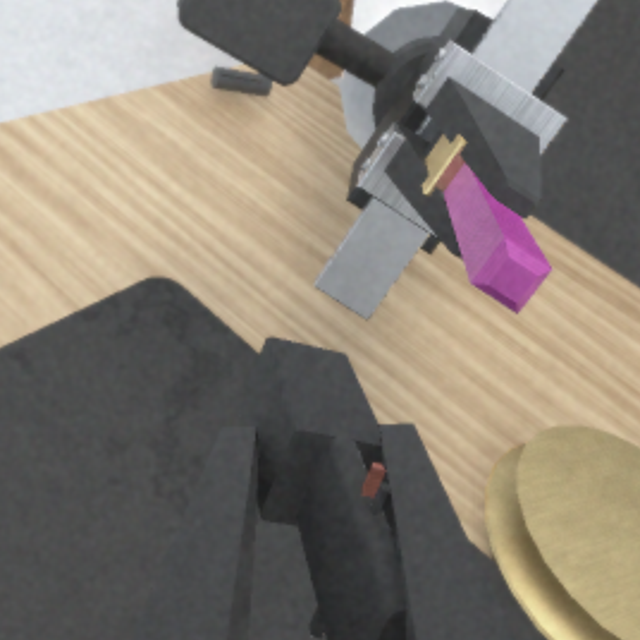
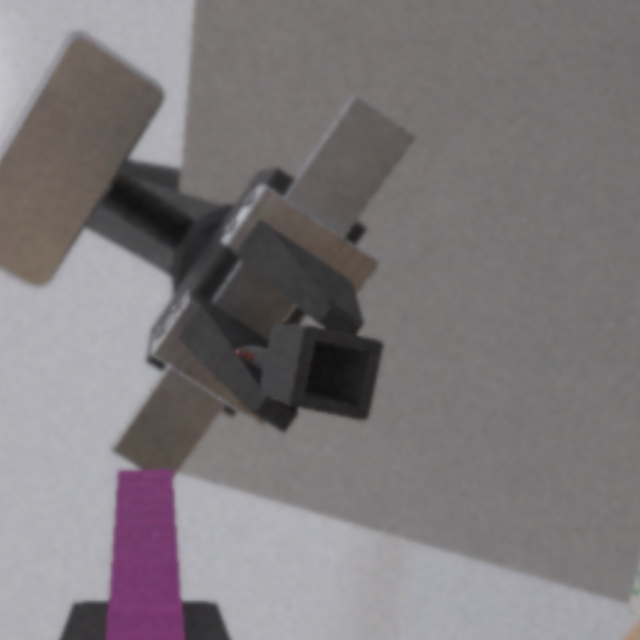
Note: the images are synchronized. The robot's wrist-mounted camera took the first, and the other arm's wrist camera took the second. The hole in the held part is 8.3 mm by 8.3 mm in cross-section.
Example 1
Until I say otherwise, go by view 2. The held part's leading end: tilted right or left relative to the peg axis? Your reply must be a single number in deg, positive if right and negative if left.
9

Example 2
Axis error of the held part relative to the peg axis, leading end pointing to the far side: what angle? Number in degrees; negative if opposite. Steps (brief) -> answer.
Leading end at (337, 373)
30 mm back along its center line: (286, 363)
If it were straight, that would be at (300, 315)
The difference has a component of 40.3 px to the far side
At about 5.14 px/mm, that's 40.3 / 5.14 = 7.8 mm
Its back end leans asin(7.8 / 30) = 15° that way, so its leading end points to the near side
Final answer: -15

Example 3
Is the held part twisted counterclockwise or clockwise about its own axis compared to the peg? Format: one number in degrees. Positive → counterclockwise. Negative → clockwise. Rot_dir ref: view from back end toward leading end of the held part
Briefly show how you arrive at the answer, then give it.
Across its leading end, its midline runs from (328, 414) to (345, 332)
Matched to the peg, that would run from (337, 415) to (336, 331)
So it's rolled about 12° counterclockwise
Final answer: 12

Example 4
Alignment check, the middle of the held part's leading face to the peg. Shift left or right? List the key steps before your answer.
Leading end at (337, 373), peg at (145, 489)
Gap along the axis ≈ 3.5 mm
Pushed straight on, it lands at (342, 382)
Its miss has a component of 218.3 px right
Scale that way ≈ 6.88 px/mm
Offset = 218.3 / 6.88 = 31.7 mm
Final answer: left

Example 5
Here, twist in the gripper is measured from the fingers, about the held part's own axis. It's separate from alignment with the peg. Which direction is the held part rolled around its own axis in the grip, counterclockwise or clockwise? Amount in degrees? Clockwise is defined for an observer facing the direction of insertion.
clockwise, 22 degrees

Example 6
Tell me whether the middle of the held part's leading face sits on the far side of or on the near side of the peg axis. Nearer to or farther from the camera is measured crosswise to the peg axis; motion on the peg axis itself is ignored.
near side

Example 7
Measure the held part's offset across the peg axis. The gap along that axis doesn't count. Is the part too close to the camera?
Yes.
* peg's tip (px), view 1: (513, 280)
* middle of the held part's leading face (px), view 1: (293, 382)
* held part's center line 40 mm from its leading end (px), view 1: (370, 621)
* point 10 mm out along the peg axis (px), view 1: (525, 308)
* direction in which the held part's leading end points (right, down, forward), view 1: [-0.21, -0.31, 0.93]
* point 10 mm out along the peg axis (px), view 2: (145, 459)
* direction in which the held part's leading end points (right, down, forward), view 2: [0.07, 0.00, -1.00]
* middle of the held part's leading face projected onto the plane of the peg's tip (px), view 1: (296, 370)

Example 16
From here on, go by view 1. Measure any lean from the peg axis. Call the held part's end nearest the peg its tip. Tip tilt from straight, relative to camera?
7° toward the camera.

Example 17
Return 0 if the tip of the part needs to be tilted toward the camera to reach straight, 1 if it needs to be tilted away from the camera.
1
